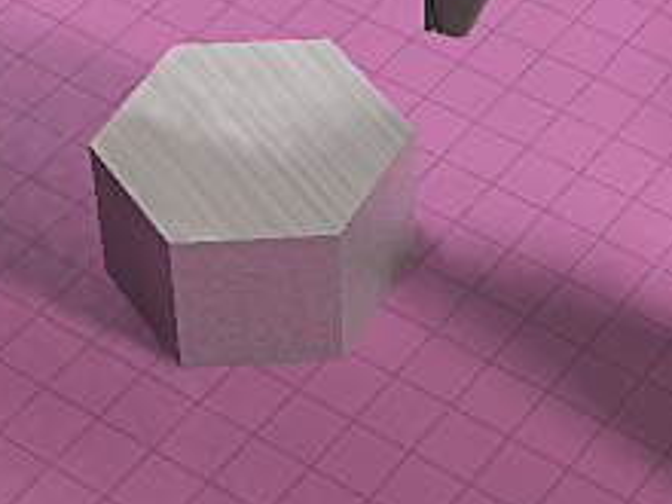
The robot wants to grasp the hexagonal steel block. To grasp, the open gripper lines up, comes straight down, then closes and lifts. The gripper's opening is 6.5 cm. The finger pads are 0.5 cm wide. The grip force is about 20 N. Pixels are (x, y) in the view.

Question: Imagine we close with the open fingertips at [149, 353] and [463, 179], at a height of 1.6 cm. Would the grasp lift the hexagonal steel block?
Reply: No
